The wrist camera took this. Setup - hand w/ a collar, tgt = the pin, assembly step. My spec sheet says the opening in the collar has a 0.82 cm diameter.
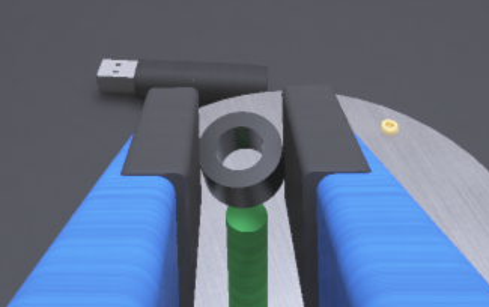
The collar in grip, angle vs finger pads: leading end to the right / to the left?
Right
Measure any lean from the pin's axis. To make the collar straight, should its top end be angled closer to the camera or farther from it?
It should be angled farther from the camera.
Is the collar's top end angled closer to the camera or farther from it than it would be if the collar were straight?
It's angled closer to the camera.
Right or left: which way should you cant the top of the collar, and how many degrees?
Right, 7 degrees
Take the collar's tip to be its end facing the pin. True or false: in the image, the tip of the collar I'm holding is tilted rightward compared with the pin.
True
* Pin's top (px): (246, 214)
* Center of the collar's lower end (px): (244, 169)
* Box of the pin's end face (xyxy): [225, 197, 267, 231]
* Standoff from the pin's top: 11 mm
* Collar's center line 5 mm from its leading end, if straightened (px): (244, 147)
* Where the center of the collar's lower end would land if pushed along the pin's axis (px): (245, 214)
